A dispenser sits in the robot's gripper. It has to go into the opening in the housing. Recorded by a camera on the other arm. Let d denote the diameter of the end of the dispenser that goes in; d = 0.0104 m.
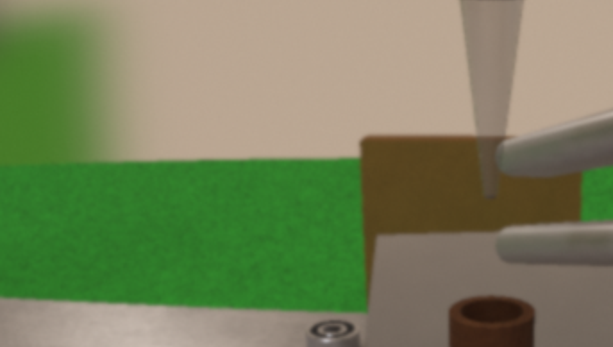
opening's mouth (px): [491, 310]
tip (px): [490, 197]
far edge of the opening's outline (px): [491, 299]
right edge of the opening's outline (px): [523, 311]
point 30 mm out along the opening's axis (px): [492, 139]
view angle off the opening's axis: 68.1 deg
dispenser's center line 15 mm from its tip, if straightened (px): [490, 107]
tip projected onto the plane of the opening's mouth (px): [490, 311]
